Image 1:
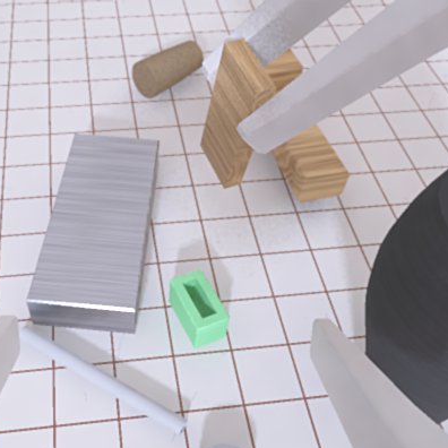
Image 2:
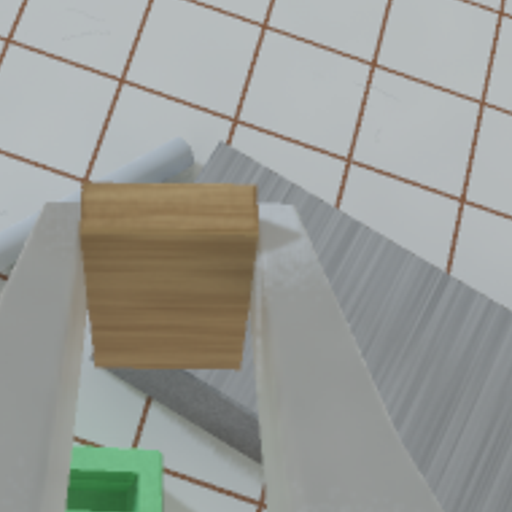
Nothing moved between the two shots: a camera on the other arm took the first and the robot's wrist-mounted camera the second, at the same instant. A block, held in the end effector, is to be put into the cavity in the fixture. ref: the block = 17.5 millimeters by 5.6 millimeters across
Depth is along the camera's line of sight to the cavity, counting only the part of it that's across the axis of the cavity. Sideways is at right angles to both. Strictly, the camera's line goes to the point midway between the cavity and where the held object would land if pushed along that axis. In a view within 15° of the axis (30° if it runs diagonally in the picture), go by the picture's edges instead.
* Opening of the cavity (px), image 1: (199, 298)
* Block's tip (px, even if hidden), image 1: (219, 165)
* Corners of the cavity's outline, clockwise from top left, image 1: (182, 283), (196, 278), (217, 313), (202, 318)
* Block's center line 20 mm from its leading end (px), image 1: (233, 119)
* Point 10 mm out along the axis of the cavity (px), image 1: (201, 283)
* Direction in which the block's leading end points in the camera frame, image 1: [-0.09, 0.46, 0.88]
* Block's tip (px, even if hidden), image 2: (167, 348)
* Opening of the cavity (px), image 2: (82, 490)
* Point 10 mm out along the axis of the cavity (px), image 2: (91, 473)
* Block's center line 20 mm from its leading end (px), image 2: (168, 283)
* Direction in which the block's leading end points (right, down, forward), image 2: [0.01, 0.51, 0.86]
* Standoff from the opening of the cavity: 70 mm
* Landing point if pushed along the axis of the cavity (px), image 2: (87, 496)
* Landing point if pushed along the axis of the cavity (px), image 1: (200, 295)
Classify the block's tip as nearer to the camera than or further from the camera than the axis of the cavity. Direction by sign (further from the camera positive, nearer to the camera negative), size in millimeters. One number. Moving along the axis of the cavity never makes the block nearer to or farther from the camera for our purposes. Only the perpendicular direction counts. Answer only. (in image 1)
1
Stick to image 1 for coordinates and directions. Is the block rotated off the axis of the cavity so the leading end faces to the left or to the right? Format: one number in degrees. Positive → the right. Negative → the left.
-5
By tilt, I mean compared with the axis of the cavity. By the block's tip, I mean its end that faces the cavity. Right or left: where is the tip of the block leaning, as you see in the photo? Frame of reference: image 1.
left
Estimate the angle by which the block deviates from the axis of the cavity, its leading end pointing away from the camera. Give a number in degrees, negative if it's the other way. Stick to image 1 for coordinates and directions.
9
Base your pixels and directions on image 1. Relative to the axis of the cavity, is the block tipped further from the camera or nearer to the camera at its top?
Nearer
